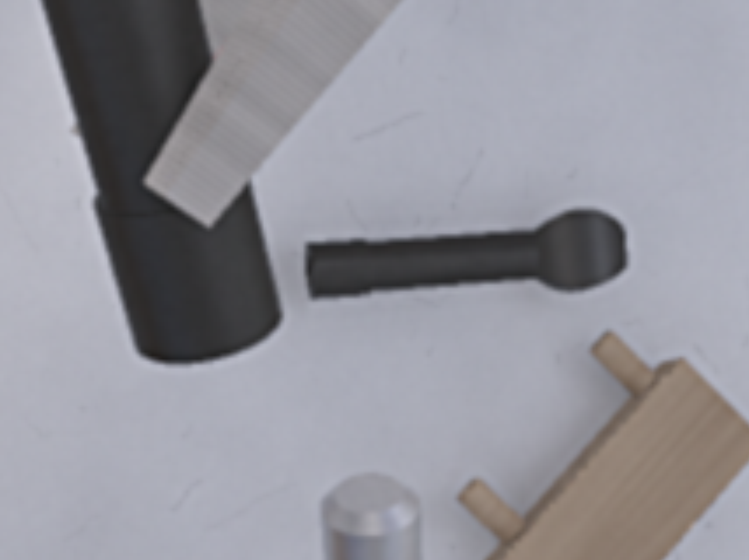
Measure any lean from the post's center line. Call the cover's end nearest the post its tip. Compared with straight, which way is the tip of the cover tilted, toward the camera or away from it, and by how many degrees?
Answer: Toward the camera, 6°
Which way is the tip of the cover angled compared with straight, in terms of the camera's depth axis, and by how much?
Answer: Toward the camera, 6°
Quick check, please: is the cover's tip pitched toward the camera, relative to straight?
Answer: Yes
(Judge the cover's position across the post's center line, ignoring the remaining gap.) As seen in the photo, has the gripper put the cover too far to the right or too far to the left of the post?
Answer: It has put it too far to the left.
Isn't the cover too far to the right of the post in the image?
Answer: No
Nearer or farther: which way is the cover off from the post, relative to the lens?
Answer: Farther
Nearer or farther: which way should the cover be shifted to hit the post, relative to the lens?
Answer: Nearer
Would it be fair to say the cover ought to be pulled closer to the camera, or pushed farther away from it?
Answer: pulled
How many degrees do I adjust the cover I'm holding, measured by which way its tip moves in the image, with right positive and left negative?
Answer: -8°
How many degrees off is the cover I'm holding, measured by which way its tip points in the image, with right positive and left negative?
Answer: 8°
